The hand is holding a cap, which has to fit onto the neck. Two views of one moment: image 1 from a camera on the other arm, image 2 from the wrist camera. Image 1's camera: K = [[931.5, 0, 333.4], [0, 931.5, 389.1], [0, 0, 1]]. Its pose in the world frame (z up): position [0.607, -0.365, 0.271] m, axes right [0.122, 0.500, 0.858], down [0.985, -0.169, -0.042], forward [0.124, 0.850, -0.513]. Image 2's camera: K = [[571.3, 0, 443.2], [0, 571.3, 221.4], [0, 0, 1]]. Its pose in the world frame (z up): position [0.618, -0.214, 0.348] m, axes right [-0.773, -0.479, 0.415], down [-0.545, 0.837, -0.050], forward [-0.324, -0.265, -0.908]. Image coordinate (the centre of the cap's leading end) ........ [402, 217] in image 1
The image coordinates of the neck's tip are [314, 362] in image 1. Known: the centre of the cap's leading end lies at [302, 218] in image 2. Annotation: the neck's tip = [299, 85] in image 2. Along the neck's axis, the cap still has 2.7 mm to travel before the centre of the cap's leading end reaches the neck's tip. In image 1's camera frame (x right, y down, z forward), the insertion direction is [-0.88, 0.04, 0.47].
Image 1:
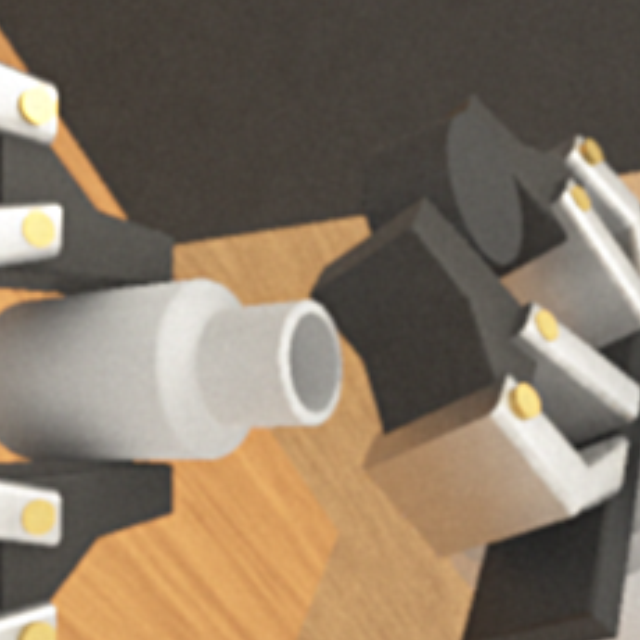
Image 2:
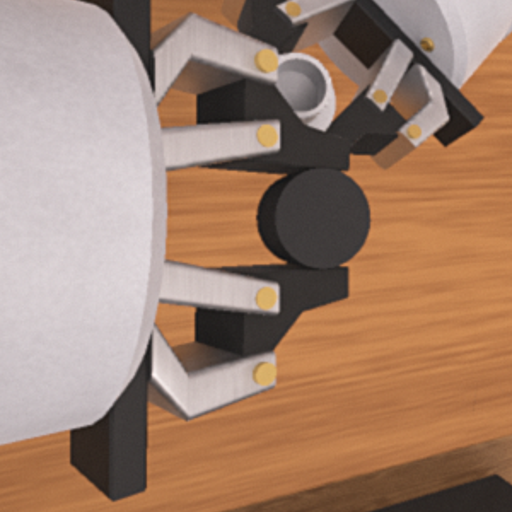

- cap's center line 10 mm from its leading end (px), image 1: [459, 197]
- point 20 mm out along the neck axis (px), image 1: [460, 353]
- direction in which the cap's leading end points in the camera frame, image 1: [-0.80, 0.19, 0.57]
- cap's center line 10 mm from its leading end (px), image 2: [318, 218]
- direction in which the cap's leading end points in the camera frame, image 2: [-0.56, 0.01, 0.83]
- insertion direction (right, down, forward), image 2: [-0.38, 0.01, 0.92]
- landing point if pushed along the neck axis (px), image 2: [300, 219]
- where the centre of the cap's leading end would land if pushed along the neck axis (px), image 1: [386, 220]
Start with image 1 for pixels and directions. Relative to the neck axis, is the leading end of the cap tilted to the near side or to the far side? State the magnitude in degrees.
6° to the far side
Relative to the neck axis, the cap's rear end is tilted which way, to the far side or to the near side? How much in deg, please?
6° to the near side
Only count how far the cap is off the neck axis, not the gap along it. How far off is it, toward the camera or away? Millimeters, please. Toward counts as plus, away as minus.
-27.2 mm
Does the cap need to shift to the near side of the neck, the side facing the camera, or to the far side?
near
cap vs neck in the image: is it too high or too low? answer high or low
high
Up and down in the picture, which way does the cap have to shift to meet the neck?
Down
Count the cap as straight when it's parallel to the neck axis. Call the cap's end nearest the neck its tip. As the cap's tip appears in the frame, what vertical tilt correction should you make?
Tip tilted up
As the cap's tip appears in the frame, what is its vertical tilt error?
Tip tilted down
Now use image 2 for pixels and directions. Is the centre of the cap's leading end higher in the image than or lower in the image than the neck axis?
lower
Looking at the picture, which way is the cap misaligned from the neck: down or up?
Down
